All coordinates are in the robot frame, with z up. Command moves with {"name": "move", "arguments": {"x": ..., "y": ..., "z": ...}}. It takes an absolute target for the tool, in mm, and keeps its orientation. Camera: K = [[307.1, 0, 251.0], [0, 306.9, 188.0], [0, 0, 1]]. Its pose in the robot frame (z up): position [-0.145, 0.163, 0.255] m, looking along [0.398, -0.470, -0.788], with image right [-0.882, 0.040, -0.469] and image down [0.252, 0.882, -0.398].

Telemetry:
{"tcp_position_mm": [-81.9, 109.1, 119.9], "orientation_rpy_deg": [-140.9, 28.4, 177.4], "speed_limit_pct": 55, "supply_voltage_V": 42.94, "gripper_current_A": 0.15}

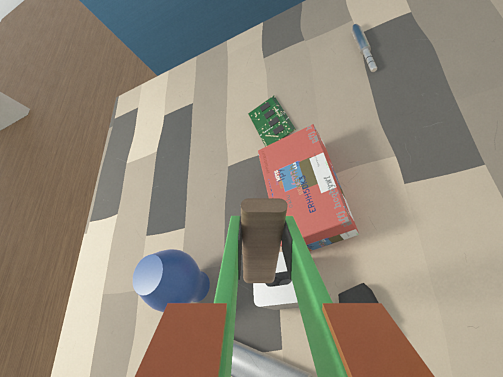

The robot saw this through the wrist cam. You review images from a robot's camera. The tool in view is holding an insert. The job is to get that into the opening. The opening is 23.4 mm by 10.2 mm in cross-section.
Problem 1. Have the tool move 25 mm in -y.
{"name": "move", "arguments": {"x": -81.9, "y": 84.1, "z": 119.9}}

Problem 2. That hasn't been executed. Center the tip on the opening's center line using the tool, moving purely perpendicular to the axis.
{"name": "move", "arguments": {"x": -79.2, "y": 103.3, "z": 119.9}}
